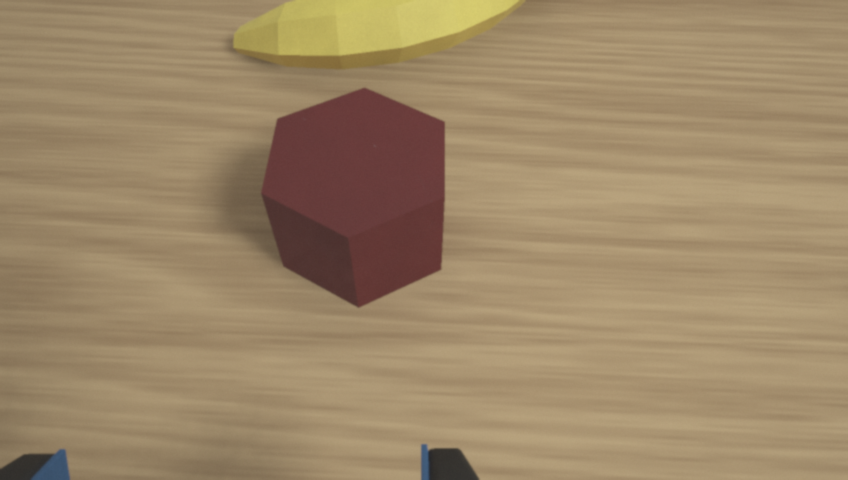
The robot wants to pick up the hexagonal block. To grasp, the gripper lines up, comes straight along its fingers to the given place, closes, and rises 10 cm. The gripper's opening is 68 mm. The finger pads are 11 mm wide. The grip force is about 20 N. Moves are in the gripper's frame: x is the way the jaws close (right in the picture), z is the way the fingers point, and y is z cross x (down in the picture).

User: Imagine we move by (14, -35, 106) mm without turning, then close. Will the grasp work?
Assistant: Yes

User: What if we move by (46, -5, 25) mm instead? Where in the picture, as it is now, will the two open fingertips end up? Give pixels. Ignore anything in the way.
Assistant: (325, 385) and (620, 382)

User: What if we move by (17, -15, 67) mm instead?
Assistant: (240, 290) and (476, 287)

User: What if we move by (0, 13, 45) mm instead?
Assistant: (162, 415) and (419, 412)

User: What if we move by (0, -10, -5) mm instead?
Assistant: (48, 442) and (421, 437)
